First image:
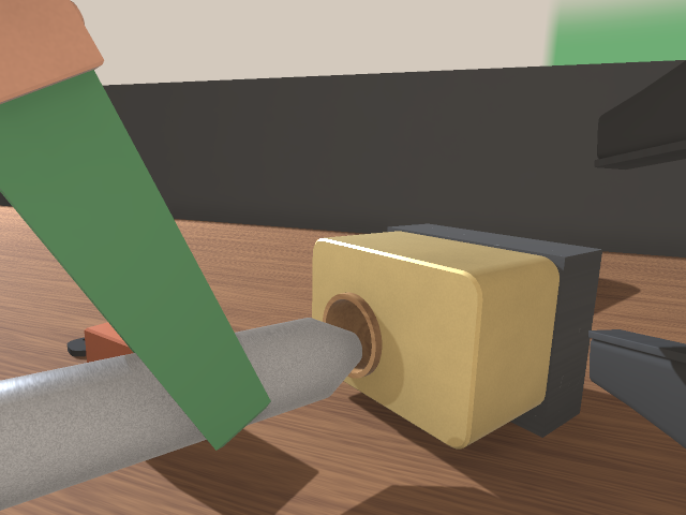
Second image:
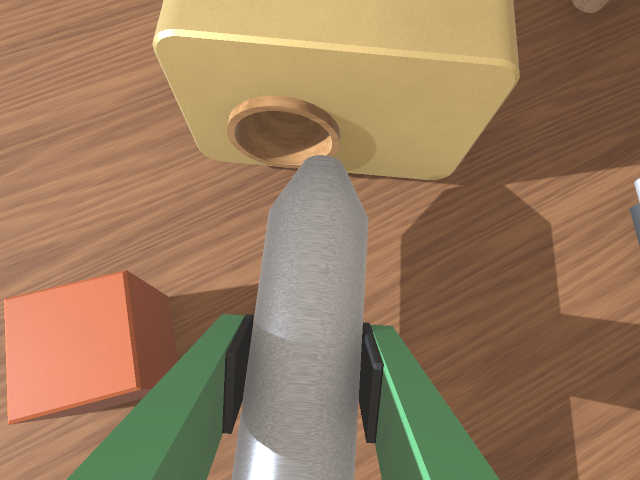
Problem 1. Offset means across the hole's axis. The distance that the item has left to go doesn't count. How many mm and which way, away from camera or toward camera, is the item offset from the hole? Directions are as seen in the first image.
12.0 mm toward the camera.
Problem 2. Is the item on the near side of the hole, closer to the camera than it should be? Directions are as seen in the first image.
Yes
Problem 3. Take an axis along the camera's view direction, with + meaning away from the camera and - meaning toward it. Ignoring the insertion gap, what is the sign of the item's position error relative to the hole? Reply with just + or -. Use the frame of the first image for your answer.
-
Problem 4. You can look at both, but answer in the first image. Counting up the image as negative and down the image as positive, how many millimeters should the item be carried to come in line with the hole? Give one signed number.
-4.8 mm
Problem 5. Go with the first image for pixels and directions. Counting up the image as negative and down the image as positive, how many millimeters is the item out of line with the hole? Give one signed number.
+4.8 mm
